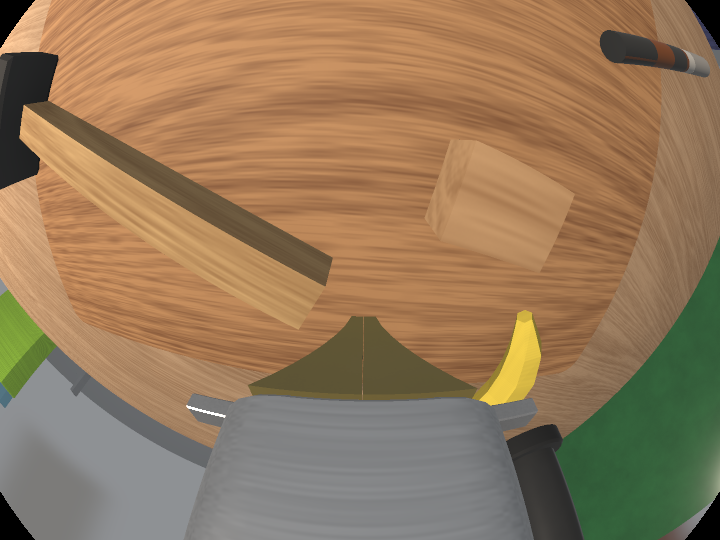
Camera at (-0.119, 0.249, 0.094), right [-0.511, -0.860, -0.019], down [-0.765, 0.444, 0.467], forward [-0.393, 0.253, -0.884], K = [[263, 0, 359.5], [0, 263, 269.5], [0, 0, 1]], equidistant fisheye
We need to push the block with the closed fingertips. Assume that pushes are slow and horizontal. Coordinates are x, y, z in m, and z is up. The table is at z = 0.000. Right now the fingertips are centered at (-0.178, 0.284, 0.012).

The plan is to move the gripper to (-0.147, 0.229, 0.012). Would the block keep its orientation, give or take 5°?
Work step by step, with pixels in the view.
The push goes from (363, 326) to (463, 190).
In the view, it goes mostly up.
The center of mass is at (499, 204).
The push's line passes left of the center of mass.
Pushing up, left of the center of mass, turns it clockwise.
Answer: No.
